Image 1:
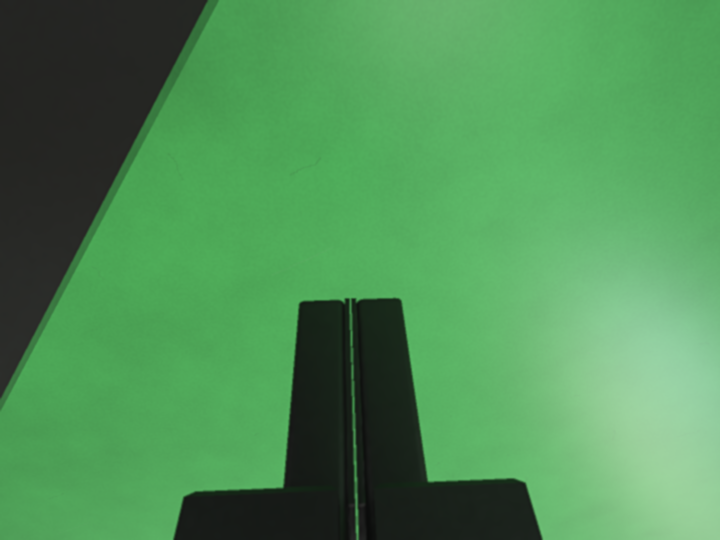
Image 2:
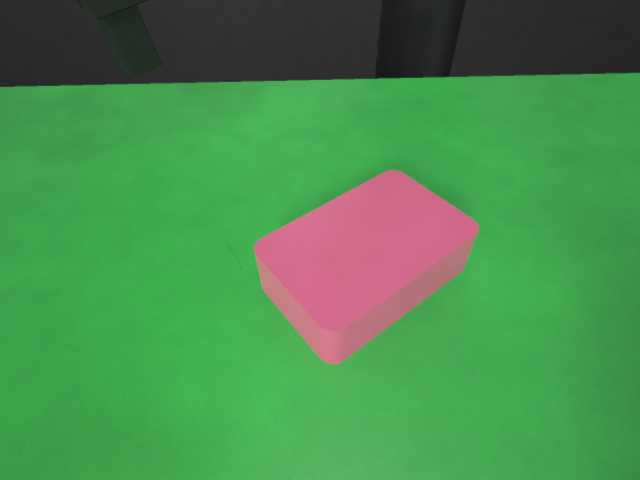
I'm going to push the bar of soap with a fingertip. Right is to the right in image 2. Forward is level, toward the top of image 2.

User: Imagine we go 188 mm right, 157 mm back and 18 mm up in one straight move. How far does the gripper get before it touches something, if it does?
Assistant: All the way
